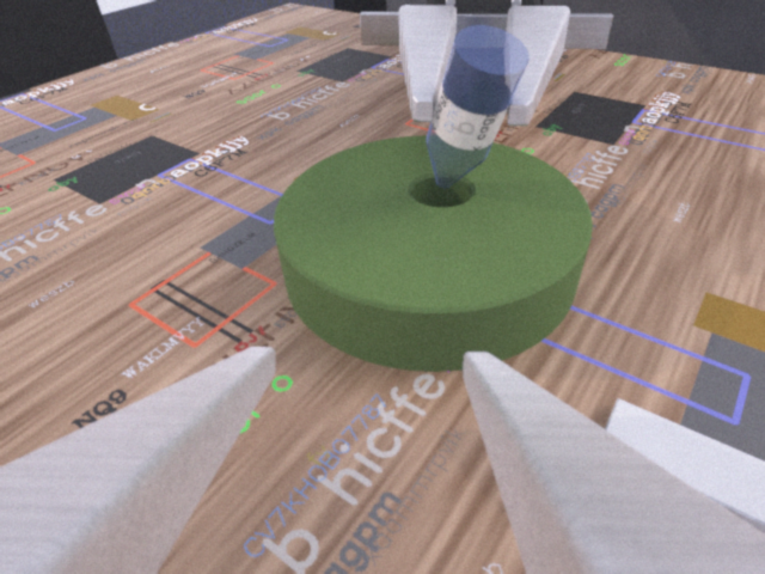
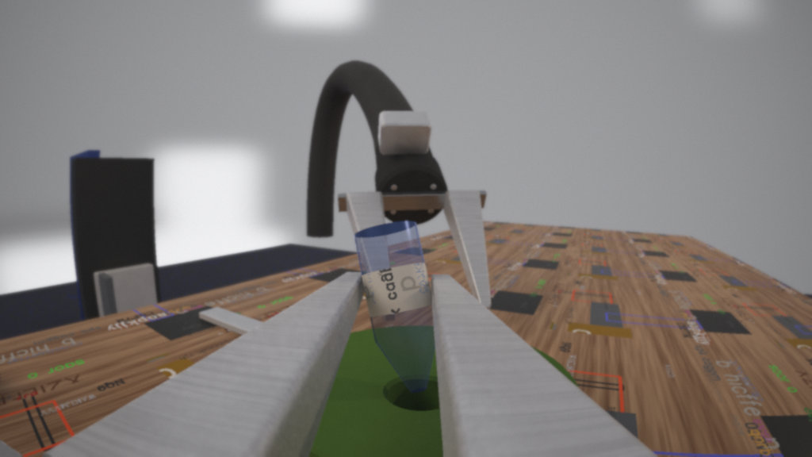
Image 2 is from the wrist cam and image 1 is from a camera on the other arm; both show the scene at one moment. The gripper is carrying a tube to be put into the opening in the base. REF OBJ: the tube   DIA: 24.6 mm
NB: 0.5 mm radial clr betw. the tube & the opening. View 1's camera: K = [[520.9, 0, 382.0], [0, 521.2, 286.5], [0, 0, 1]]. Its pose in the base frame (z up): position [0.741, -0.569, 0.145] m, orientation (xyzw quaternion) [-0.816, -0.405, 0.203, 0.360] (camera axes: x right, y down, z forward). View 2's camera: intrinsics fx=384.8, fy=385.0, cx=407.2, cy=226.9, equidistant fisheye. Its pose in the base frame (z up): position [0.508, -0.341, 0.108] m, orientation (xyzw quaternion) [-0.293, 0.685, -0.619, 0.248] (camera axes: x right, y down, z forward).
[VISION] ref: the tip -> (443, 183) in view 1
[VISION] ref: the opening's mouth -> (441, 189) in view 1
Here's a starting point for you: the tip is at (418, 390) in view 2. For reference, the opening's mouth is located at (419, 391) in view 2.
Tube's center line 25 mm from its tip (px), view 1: (459, 138)
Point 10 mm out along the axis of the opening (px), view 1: (442, 167)
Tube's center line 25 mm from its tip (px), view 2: (405, 327)
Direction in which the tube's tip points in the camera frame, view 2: [0.20, 0.96, -0.17]
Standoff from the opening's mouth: 1.7 mm
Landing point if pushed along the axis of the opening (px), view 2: (418, 393)
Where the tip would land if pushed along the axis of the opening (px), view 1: (443, 186)
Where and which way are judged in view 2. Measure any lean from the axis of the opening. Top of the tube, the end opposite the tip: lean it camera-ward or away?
Camera-ward
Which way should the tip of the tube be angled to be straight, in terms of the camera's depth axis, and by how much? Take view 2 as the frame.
Away from the camera, 16°
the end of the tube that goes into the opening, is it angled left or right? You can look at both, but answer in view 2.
right
